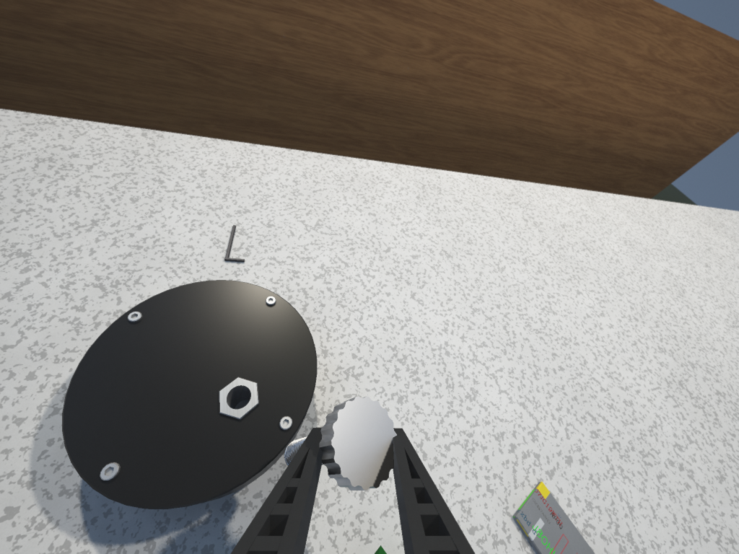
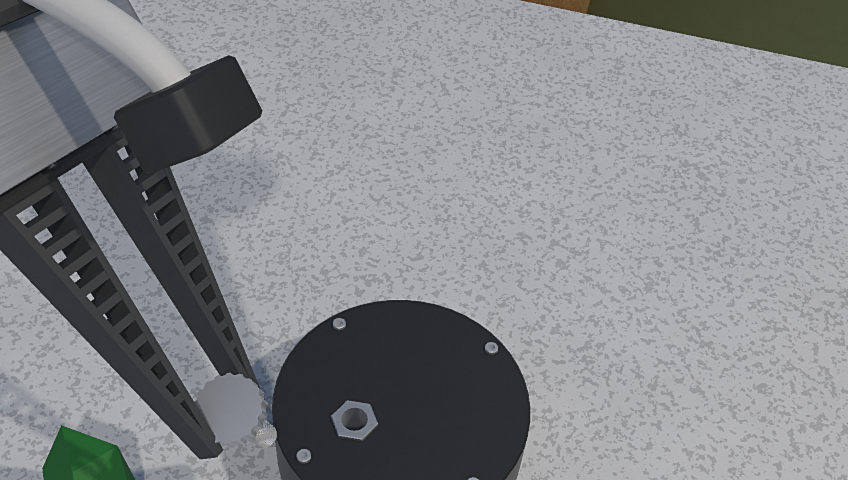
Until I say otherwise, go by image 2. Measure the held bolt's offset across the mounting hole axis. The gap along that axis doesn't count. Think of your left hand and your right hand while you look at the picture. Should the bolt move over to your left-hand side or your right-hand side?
It should move over to the right-hand side.
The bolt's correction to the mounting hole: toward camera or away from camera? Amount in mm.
Away from camera, 13.7 mm.
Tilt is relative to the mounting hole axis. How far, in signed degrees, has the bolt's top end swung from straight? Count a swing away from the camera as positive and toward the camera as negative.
-19°
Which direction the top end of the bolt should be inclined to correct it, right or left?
It should be inclined to the right.
